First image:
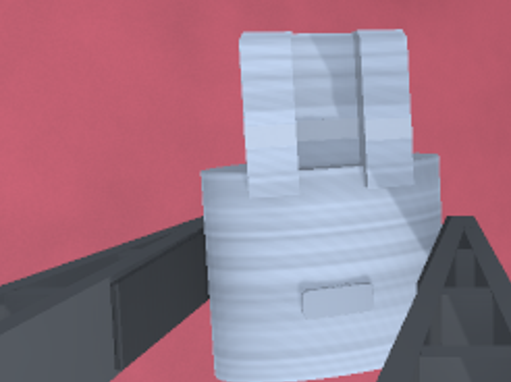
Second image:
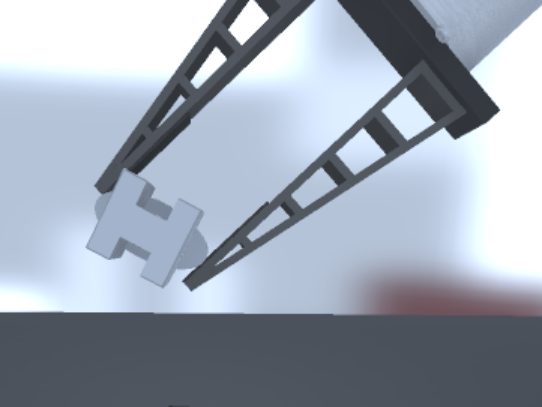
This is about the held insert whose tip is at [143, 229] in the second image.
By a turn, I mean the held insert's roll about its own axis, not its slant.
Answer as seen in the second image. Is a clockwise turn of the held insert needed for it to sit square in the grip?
Yes
